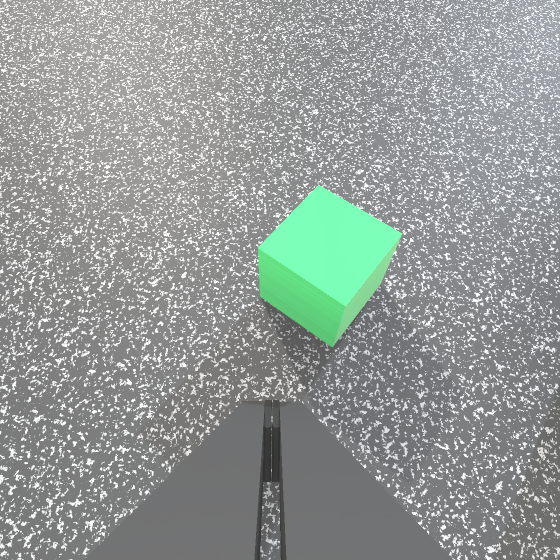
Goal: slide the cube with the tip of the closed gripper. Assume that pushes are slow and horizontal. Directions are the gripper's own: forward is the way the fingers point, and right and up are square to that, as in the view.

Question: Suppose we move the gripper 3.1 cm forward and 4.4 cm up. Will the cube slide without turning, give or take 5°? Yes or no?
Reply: No

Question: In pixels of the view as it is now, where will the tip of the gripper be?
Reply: [272, 270]

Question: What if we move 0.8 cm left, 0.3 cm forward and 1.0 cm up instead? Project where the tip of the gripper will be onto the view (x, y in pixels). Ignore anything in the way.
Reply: [246, 387]

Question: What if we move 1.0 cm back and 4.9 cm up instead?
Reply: [273, 264]

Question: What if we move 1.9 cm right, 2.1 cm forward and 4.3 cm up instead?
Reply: [327, 278]

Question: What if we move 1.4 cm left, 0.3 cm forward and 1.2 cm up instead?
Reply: [227, 381]

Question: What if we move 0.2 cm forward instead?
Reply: [271, 421]
